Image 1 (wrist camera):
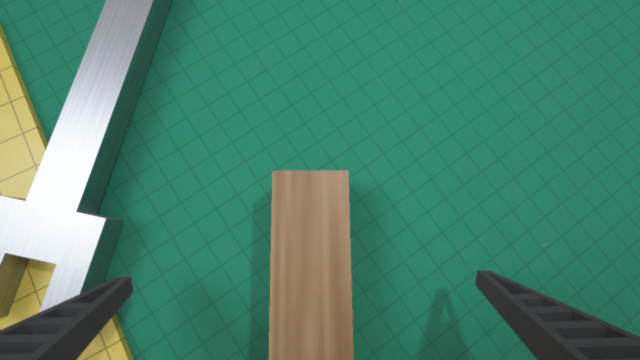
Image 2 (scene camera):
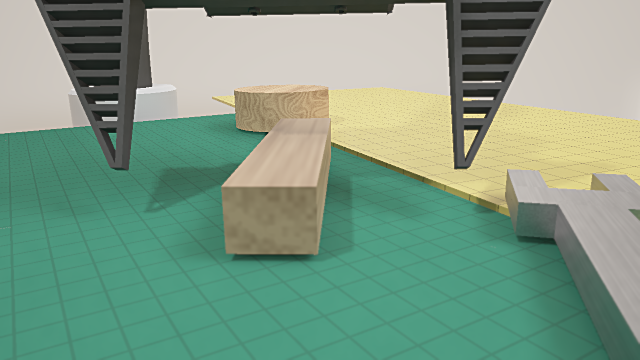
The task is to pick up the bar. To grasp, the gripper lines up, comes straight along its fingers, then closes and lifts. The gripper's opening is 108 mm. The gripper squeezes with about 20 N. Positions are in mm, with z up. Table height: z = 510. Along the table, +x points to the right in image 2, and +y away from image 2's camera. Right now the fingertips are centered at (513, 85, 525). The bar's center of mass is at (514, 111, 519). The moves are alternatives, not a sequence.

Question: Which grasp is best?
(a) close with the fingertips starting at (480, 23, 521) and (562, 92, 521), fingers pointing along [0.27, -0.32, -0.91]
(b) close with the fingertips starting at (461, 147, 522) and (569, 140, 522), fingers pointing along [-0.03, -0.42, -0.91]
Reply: (b)
